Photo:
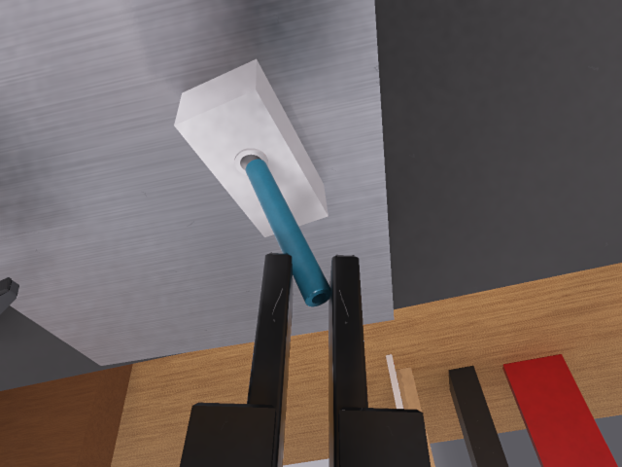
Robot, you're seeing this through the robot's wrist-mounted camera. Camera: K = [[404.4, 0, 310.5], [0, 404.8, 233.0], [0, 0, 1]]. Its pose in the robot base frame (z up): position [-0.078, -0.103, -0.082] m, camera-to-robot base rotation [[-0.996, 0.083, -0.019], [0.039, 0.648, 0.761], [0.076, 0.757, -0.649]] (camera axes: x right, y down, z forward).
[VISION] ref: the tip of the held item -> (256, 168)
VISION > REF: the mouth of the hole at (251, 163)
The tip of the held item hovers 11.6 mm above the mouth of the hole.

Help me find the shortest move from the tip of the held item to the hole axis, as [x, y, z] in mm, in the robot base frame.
[3.2, 6.8, 0.0]
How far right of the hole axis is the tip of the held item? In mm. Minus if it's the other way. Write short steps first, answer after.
Tip at (256, 168), hole at (251, 163)
Gap along the axis ≈ 11.6 mm
Pushed straight in, it lands at (256, 150)
Its miss has a component of 4.8 px right
Scale that way ≈ 2.39 px/mm
Offset = 4.8 / 2.39 = 2.0 mm
Answer: +2.0
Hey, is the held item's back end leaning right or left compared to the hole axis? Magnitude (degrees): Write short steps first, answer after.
Tip at (256, 168)
50 mm back along its center line: (301, 261)
If it were straight, that would be at (254, 271)
The difference has a component of 46.6 px right
At about 3.13 px/mm, that's 46.6 / 3.13 = 14.9 mm
Its back end leans asin(14.9 / 50) = 17° that way, so its tip points left
Answer: 17° right
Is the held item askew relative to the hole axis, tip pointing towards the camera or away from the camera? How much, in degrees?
3° away
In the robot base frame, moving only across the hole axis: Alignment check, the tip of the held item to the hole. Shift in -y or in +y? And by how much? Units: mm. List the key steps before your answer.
Move right ≈ -2.0 mm, along [-0.99, 0.16, 0.00]
Move away from the camera ≈ 7.2 mm, along [0.16, 0.99, 0.00]
y: -2.0 × 0.16 + 7.2 × 0.99 = 6.8 mm
Answer: 6.8 mm +y
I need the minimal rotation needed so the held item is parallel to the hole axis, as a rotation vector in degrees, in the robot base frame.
[0, 18, 0]
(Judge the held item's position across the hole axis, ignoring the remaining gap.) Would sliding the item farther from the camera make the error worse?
No
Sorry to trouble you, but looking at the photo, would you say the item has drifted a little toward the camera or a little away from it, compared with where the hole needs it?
toward
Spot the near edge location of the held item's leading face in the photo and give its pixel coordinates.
(256, 159)
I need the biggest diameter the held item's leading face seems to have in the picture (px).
22
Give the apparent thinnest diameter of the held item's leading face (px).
17
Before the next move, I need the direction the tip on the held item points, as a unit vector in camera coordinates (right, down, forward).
[-0.37, -0.70, 0.61]
